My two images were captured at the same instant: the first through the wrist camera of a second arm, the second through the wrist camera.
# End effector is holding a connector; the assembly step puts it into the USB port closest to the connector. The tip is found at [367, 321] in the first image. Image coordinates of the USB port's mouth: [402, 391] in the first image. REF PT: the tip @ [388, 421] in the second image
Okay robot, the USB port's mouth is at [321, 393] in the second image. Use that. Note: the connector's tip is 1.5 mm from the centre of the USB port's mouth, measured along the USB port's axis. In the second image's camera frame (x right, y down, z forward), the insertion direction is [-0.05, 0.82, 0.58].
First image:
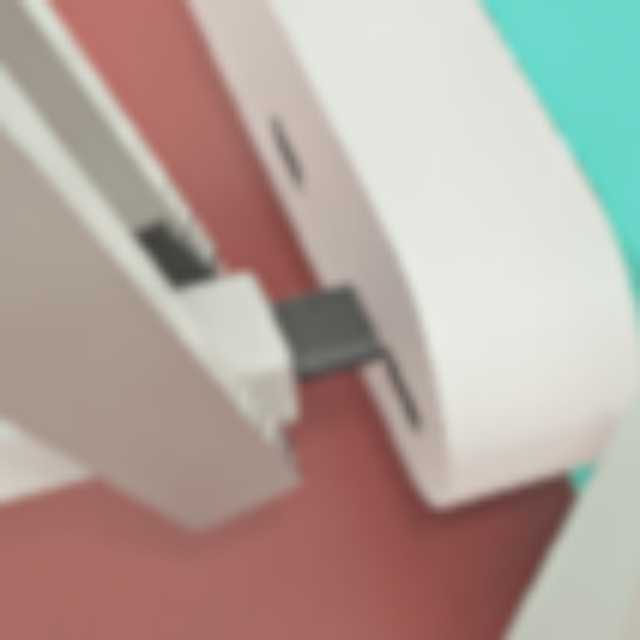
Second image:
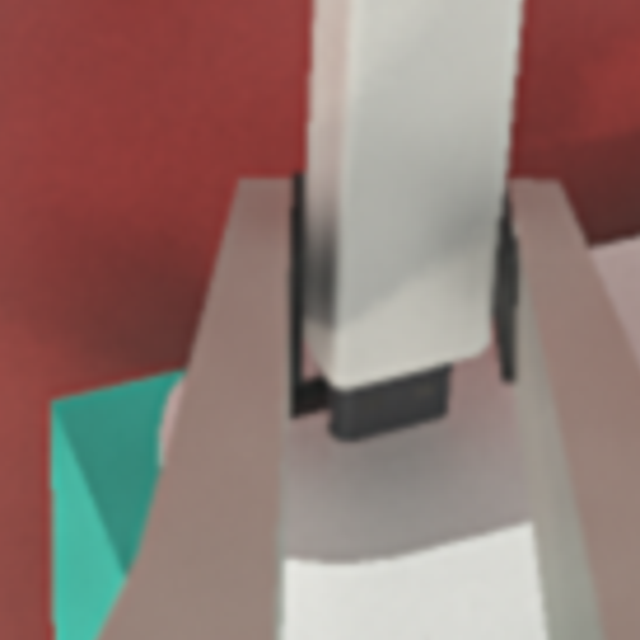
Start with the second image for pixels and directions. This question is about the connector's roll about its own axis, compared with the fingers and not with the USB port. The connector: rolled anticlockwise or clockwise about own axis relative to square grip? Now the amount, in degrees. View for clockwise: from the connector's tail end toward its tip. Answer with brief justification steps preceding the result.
Across its tip, its midline runs from [330, 436] to [446, 406]
Square in the fingers, that would run from [325, 419] to [451, 422]
So it's rolled about 22° anticlockwise
=> anticlockwise, 22°

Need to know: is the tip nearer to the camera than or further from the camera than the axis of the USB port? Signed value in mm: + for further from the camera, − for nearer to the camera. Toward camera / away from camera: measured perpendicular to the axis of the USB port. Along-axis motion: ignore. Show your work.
The second image: tip at [388, 421], USB port at [321, 393]
The first image: tip at [367, 321], USB port at [402, 391]
Let g be the gap along the axis, d the offset away from the second image's camera, and s the offset to the right in the second image
s ≈ 4.5 mm
In the second image it looks -1.6 mm out along the axis: 0.72 g + 0.69 d - 0.01 s = -1.6
In the first image it looks 1.2 mm out along the axis: 0.98 g + 0.17 d + 0.07 s = 1.2
Solving: g = 1.6 mm, d = -3.9 mm
=> -3.9

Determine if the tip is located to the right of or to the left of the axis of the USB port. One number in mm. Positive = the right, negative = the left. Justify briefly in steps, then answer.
Tip at [388, 421], USB port at [321, 393]
Gap along the axis ≈ 1.5 mm
Pushed straight in, it lands at [387, 437]
Its miss has a component of 68.5 px to the right
Scale that way ≈ 15.22 px/mm
Offset = 68.5 / 15.22 = 4.5 mm
=> +4.5

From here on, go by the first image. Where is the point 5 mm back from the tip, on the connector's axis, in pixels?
[300, 338]

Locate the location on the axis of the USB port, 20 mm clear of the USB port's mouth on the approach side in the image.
[131, 464]

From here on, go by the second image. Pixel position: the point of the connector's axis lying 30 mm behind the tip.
[414, 52]

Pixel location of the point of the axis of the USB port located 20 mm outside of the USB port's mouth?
[333, 158]

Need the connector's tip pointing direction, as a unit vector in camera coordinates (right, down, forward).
[-0.05, 0.82, 0.58]

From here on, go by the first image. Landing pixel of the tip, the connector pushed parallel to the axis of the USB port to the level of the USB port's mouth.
[386, 316]
